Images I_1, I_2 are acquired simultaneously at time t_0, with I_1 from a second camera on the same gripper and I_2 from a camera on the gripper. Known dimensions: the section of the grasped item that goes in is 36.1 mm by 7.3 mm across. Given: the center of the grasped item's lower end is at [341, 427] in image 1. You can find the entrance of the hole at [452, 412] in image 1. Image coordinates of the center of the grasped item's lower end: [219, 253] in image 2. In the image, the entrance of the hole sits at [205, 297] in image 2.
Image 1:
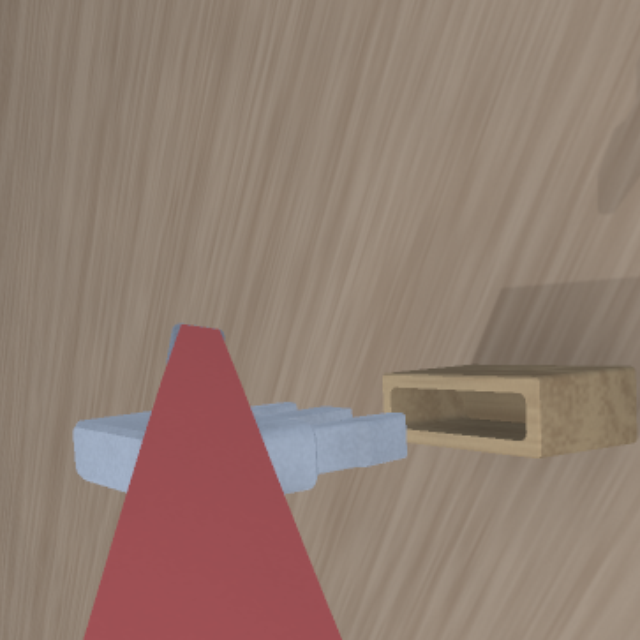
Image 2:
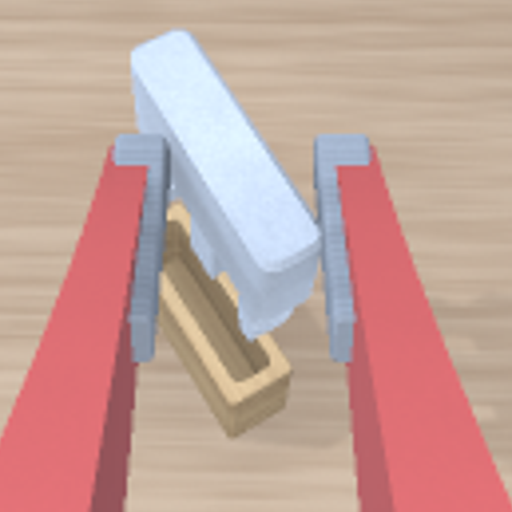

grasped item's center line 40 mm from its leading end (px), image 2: [223, 147]
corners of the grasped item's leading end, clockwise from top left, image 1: [284, 401], [405, 413], [407, 458], [287, 440]
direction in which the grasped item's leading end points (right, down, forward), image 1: [0.87, -0.12, 0.48]
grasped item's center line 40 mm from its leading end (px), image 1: [136, 461]
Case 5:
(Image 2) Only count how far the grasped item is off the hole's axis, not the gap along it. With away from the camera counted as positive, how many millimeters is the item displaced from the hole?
-4.1 mm
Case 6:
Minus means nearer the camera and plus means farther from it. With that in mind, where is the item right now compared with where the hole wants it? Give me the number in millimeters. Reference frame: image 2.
-4.1 mm
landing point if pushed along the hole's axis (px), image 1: [470, 411]
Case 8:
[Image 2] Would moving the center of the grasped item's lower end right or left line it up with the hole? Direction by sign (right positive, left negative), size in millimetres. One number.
-2.8
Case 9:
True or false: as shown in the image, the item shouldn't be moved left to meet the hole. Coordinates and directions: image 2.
False
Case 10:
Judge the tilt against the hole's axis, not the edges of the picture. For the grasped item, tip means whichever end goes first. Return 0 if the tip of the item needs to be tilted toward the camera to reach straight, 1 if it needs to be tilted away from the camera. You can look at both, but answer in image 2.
0
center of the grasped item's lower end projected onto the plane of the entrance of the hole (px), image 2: [219, 316]
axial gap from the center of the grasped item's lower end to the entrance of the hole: 29.1 mm
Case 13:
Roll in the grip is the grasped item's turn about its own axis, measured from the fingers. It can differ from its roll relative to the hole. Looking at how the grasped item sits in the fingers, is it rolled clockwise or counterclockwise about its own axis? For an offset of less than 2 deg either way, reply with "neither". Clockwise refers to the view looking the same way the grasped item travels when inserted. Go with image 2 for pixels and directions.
counterclockwise
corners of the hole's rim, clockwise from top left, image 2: [140, 235], [176, 216], [273, 363], [236, 386]
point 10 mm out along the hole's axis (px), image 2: [204, 276]
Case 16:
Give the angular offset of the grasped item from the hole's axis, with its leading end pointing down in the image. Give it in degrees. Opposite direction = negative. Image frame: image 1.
-1.6
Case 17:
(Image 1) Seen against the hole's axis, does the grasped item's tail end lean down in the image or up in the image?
down
